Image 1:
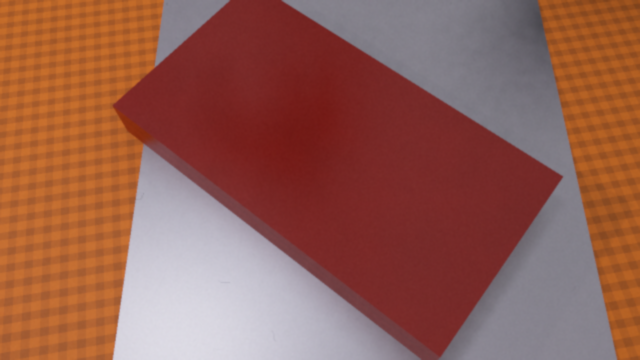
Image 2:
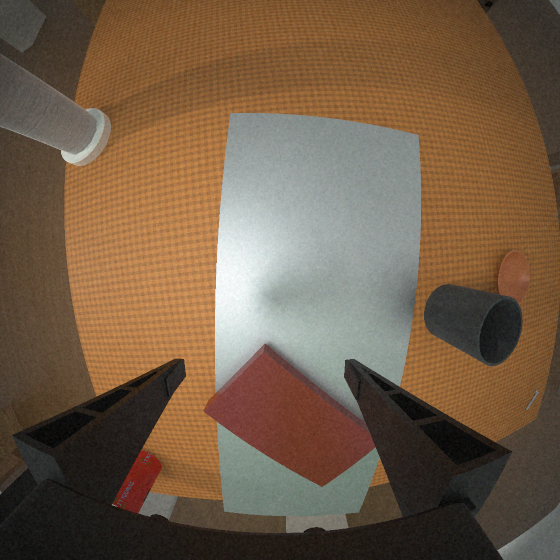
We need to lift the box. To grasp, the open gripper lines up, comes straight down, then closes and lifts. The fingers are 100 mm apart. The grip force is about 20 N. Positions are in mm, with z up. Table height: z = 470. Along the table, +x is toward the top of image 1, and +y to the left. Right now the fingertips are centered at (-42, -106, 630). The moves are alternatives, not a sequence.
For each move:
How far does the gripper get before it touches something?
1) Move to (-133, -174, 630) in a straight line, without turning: All the way
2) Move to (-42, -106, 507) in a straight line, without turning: All the way
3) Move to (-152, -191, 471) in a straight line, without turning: About 176 mm
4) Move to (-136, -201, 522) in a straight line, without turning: All the way
